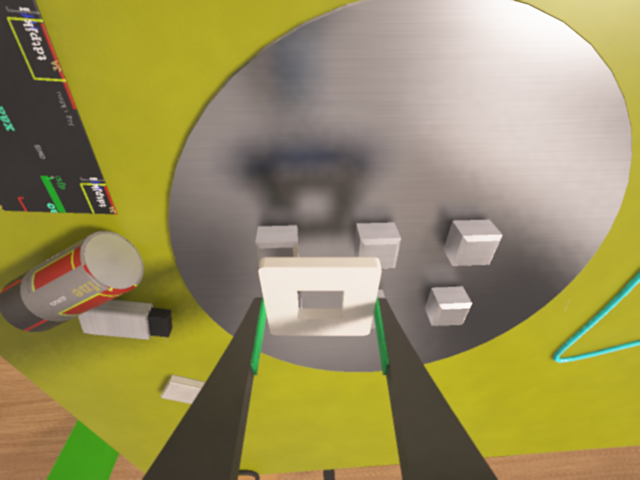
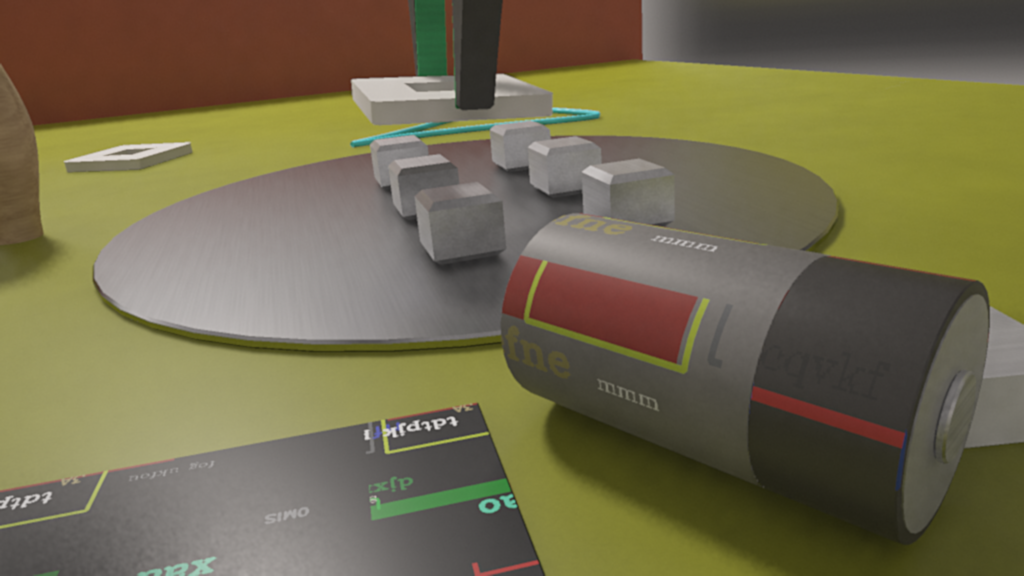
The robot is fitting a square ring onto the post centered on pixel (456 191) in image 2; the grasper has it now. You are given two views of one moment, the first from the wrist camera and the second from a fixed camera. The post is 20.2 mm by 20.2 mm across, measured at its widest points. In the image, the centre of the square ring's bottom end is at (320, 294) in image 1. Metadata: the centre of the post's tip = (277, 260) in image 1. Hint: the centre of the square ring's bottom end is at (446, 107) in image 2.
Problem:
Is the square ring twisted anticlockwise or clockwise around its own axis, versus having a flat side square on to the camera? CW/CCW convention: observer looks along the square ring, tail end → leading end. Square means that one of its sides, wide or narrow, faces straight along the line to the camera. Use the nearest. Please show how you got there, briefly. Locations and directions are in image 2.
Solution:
Across its leading end, its midline runs from (361, 111) to (526, 103)
Square to the camera, that would run from (361, 108) to (530, 106)
So it's rolled about 12° anticlockwise
So: anticlockwise
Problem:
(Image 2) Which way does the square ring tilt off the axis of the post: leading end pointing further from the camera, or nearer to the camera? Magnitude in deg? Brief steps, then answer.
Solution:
If it were straight, the square ring would be seen about 83° from end-on
It's seen about 81° from end-on
Its tail end leans 83 - 81 = 2° nearer to the camera, so its leading end points further from the camera
So: further, 2°
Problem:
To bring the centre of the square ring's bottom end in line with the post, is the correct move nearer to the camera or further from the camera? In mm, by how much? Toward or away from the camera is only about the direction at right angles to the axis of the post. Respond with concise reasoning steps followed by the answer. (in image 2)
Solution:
Image 2: leading end at (446, 107), post at (456, 191)
Image 1: leading end at (320, 294), post at (277, 260)
Let g be the gap along the axis, d the offset away from image 2's camera, and s the offset to the right in image 2
s ≈ -0.2 mm
In image 2 it looks 24.6 mm out along the axis: 0.97 g + 0.22 d = 24.6
In image 1 it looks 20.7 mm across the axis (right is positive): 1.0 d - 0.06 s = 20.7
Solving: g = 20.7 mm, d = 20.7 mm
So: nearer, 20.7 mm
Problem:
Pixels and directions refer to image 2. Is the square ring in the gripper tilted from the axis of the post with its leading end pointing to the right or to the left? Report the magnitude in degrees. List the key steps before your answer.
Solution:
Leading end at (446, 107)
10 mm back along its center line: (445, 71)
If it were straight, that would be at (442, 71)
The difference has a component of 2.6 px to the right
At about 3.49 px/mm, that's 2.6 / 3.49 = 0.7 mm
Its tail end leans asin(0.7 / 10) = 4° that way, so its leading end points to the left
So: left, 4°
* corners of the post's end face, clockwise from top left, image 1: (259, 248), (292, 247), (294, 271), (263, 272)
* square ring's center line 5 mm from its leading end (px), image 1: (320, 303)
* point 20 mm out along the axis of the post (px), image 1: (275, 289)
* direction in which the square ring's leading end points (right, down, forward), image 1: [0.00, -0.66, 0.75]
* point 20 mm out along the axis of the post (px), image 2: (448, 117)
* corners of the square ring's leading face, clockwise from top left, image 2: (352, 99), (502, 92), (554, 116), (373, 125)
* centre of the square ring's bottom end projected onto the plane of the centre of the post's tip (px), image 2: (453, 176)
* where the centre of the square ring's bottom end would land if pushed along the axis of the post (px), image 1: (318, 264)
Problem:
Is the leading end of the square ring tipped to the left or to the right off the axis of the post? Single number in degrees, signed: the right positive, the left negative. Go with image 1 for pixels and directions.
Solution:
3
